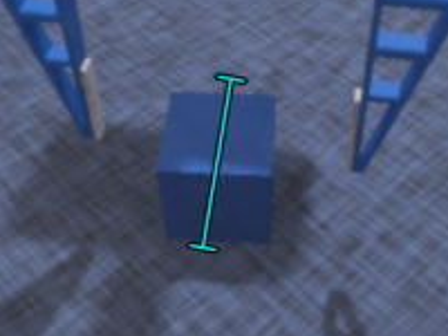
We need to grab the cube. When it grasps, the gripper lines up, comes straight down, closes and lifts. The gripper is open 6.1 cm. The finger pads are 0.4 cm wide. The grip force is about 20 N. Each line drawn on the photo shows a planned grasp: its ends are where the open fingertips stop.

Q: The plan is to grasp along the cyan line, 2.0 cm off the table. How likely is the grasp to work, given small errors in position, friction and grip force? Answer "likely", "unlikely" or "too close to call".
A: likely
